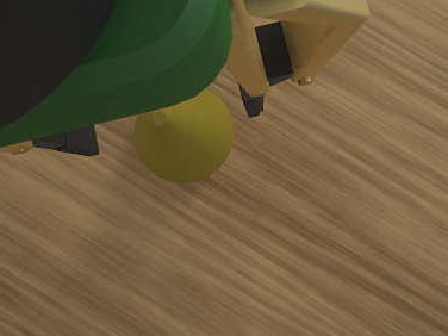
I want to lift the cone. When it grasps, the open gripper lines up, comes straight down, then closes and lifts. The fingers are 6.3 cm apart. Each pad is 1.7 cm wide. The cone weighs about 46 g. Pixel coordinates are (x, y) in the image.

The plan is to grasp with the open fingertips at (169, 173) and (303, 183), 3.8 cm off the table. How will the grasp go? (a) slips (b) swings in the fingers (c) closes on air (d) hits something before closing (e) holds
c
